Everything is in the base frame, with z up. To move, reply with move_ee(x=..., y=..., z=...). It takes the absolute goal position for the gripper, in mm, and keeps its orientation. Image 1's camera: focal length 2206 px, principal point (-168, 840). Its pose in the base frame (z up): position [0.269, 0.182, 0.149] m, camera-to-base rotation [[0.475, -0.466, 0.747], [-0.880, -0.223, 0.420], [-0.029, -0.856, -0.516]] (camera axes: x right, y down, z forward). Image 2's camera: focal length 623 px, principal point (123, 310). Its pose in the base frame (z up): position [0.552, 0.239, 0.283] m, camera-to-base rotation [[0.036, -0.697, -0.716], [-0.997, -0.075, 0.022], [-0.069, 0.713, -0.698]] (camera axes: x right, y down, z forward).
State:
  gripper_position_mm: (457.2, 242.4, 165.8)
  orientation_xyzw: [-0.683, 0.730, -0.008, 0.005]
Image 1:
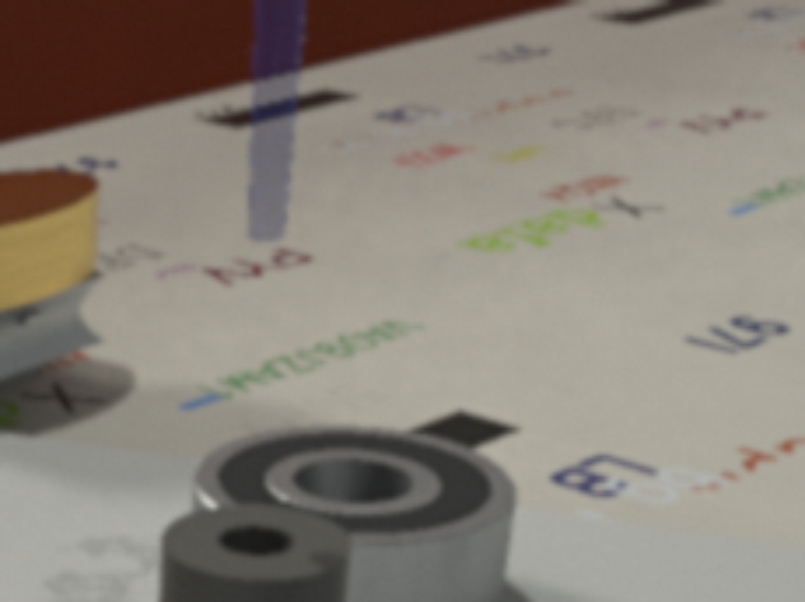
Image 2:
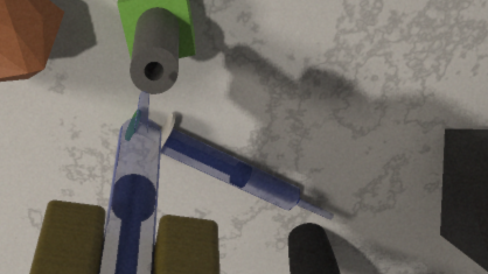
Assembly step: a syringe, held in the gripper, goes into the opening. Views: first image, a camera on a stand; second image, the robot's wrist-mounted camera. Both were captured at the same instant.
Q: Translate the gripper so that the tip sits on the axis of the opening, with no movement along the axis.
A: move_ee(x=453.2, y=240.0, z=165.8)
